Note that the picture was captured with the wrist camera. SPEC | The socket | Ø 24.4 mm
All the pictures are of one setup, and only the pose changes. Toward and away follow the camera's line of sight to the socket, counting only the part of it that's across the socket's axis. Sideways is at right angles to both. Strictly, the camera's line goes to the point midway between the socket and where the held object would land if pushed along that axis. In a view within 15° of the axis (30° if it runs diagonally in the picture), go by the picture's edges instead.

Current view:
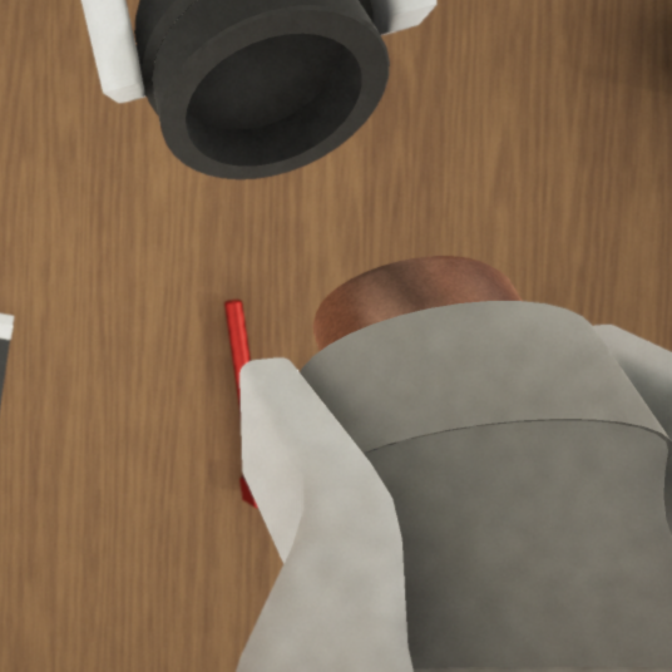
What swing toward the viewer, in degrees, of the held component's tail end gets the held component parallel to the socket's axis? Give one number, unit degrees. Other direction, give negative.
-5

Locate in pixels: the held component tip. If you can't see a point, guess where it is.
(404, 307)

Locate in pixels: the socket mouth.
(270, 108)

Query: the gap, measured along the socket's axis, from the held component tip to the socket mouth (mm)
29.3 mm

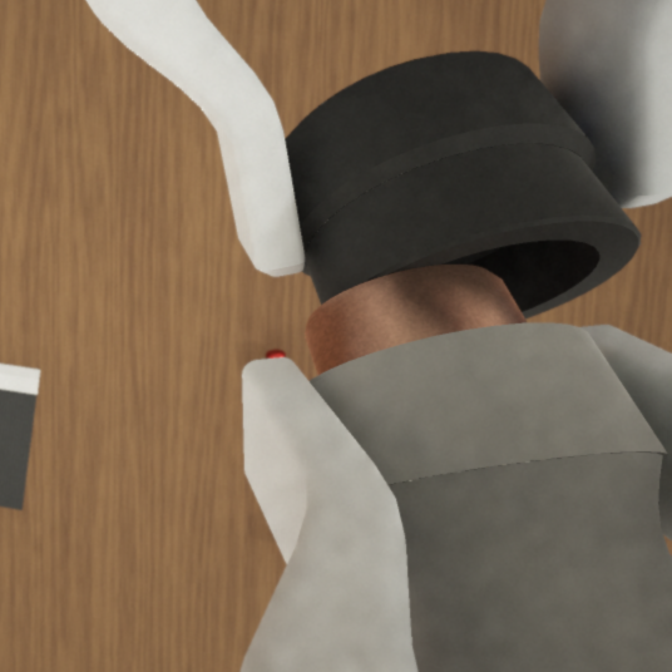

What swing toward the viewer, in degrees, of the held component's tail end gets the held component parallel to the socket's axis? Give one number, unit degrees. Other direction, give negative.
0

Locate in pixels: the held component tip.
(395, 307)

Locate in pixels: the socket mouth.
(471, 296)

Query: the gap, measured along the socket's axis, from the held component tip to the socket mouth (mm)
0.1 mm

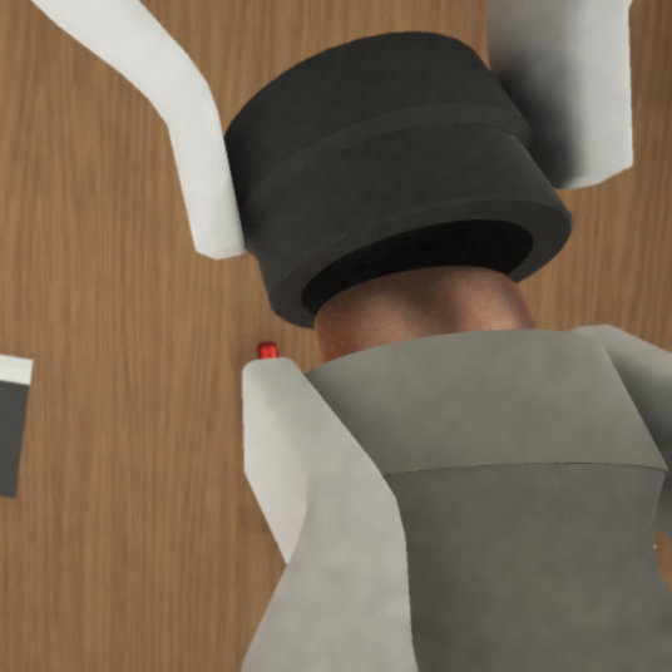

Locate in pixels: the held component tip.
(408, 306)

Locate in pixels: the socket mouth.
(409, 278)

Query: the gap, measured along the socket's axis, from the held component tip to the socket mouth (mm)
2.5 mm
